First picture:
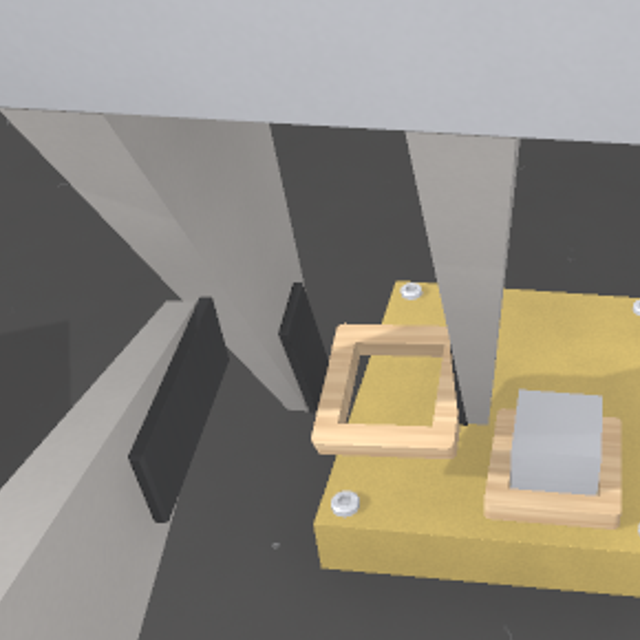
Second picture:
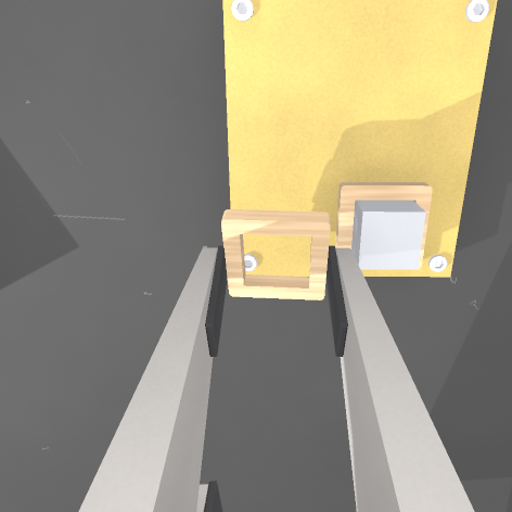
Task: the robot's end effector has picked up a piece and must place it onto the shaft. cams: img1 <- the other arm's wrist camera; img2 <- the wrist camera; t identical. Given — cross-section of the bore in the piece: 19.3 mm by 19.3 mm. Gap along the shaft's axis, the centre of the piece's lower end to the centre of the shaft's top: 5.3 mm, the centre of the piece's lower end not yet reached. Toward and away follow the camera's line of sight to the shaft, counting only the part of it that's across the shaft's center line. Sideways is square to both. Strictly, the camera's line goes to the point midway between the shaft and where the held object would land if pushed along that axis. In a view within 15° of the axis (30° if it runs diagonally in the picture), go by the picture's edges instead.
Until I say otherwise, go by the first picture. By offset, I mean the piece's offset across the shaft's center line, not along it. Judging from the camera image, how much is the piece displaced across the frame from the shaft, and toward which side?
34 mm toward the left

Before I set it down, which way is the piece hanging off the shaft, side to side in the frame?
Left

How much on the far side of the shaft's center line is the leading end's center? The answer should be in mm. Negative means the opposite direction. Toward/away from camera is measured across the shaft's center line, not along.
3

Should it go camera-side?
Yes.

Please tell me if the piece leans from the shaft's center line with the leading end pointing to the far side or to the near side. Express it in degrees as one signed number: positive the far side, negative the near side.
17

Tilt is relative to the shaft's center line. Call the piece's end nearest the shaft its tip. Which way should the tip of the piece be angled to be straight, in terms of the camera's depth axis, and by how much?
Toward the camera, 17°

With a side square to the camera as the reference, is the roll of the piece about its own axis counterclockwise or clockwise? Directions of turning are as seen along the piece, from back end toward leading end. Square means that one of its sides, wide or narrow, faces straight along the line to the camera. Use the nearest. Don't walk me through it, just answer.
clockwise
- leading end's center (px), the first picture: [396, 395]
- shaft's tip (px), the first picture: [558, 422]
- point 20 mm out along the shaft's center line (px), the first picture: [563, 350]
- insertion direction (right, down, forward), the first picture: [-0.02, 0.79, 0.61]
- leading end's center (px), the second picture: [277, 251]
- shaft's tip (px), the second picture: [391, 241]
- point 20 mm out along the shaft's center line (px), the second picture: [410, 268]
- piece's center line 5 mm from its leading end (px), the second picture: [275, 262]
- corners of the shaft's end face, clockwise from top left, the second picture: [362, 211], [426, 211], [418, 269], [358, 269]
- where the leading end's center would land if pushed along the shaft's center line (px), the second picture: [277, 244]
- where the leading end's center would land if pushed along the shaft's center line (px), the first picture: [398, 413]
